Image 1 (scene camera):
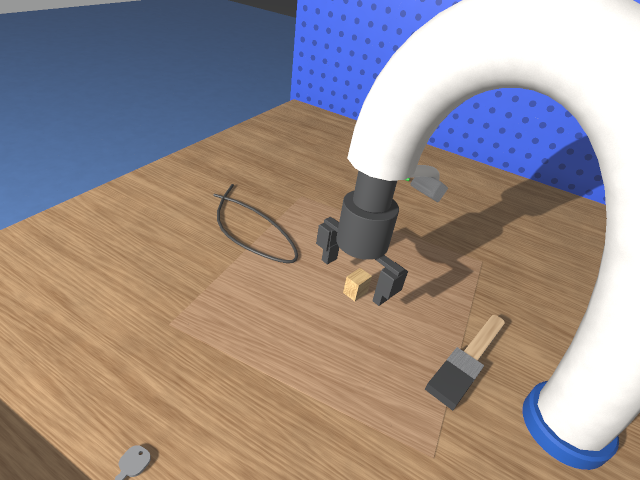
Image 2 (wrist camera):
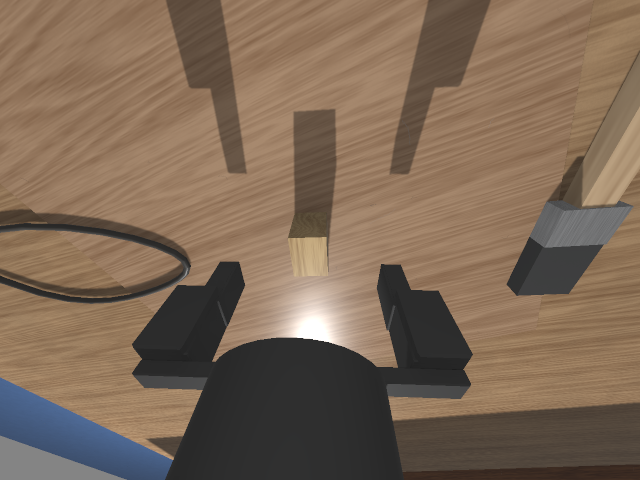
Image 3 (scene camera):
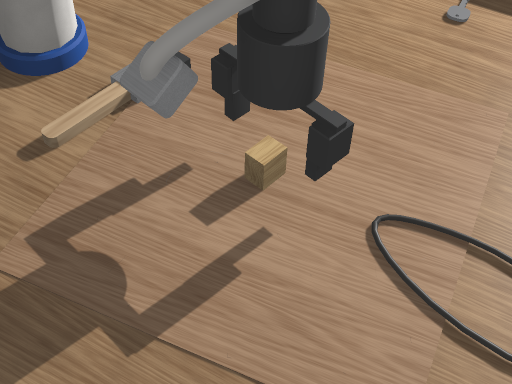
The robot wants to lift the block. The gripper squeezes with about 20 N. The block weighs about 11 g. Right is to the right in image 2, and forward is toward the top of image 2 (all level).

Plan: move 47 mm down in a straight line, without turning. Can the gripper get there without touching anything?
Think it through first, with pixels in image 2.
Path of the gripper's tip: (309, 274) to (314, 233)
Height above the table: 32 mm to -15 mm
After 32 mm, a finger hits the table at (253, 232).
Answer: No
